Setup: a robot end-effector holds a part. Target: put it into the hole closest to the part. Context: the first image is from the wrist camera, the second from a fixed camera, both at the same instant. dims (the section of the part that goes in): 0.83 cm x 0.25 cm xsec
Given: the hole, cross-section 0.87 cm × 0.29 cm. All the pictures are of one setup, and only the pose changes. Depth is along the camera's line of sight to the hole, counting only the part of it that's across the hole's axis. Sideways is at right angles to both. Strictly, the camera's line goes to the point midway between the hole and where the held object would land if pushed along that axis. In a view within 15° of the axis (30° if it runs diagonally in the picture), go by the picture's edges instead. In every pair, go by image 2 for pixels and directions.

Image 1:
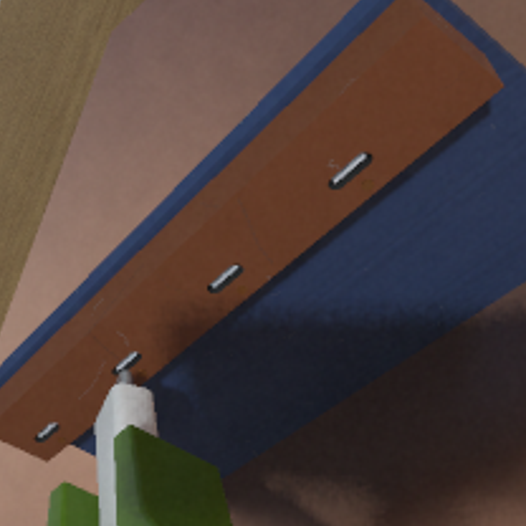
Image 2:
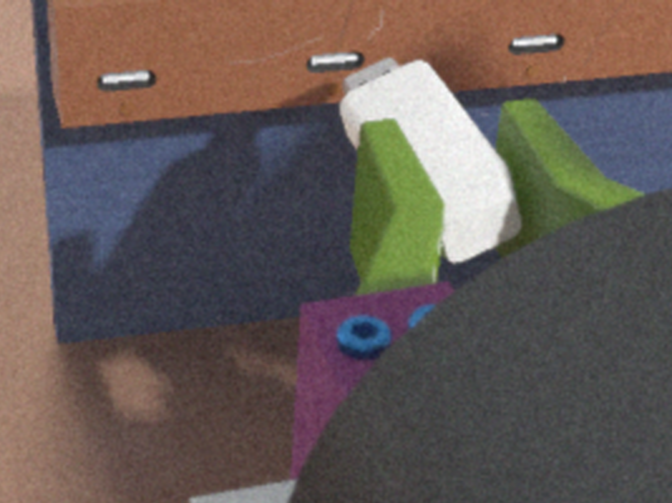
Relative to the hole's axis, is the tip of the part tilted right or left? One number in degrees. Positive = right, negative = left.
-7
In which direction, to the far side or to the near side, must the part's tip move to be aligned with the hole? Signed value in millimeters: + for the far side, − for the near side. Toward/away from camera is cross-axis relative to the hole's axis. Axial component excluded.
1.9
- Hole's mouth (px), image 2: (335, 62)
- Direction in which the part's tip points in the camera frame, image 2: [-0.33, -0.70, 0.64]

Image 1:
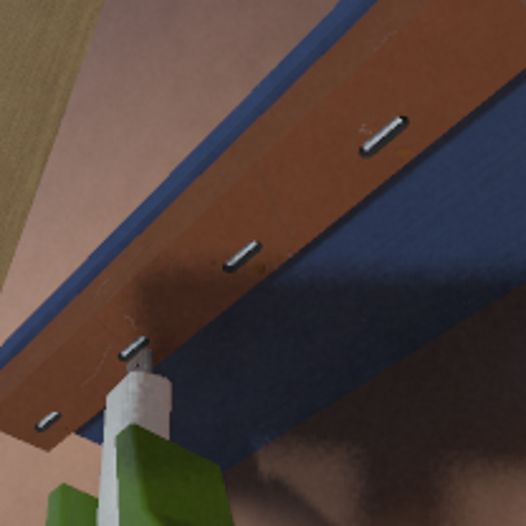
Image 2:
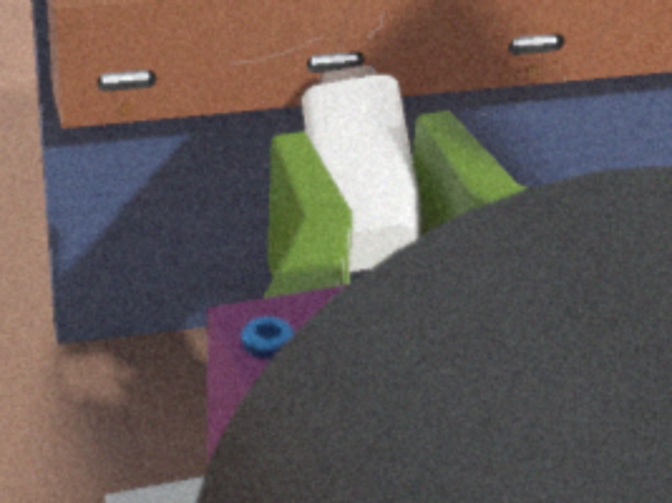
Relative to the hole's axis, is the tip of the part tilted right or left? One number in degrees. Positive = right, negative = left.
9
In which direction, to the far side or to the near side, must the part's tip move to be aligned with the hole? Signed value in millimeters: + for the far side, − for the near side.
-1.0
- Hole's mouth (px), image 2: (335, 62)
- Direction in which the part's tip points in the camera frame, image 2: [-0.06, -0.76, 0.64]

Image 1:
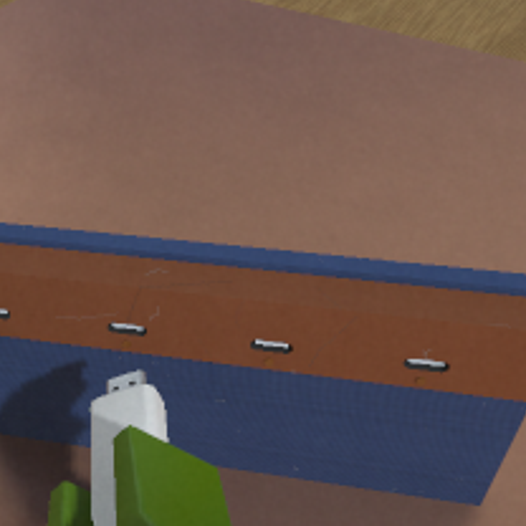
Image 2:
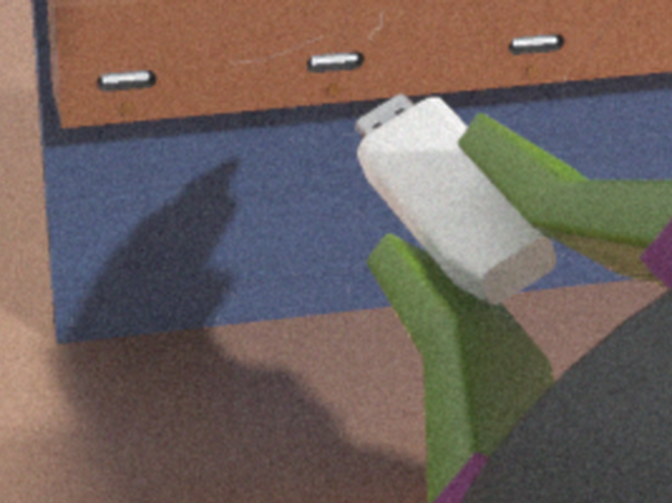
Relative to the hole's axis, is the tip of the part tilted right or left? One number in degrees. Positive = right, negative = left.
-11
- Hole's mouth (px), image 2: (335, 62)
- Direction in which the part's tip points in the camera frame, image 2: [-0.40, -0.68, 0.62]

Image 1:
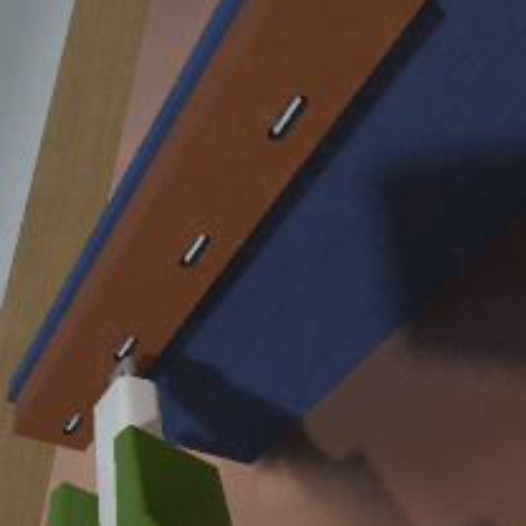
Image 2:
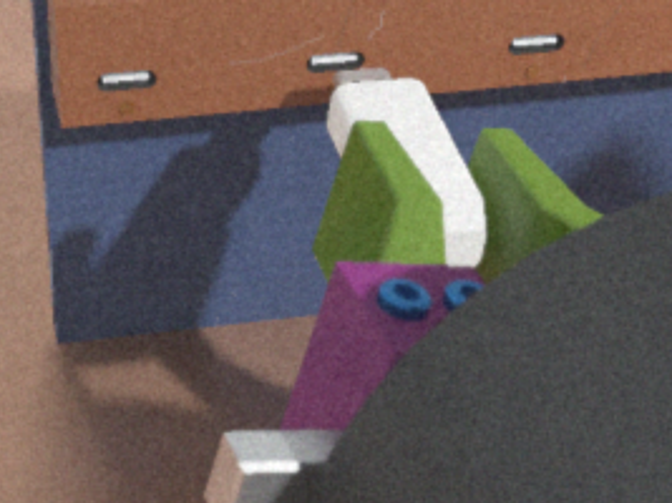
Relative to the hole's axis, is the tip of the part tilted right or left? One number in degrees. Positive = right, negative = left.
-1
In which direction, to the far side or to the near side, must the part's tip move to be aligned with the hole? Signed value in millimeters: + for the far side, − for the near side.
0.5
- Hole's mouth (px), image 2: (335, 62)
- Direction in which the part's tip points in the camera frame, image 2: [-0.24, -0.76, 0.61]
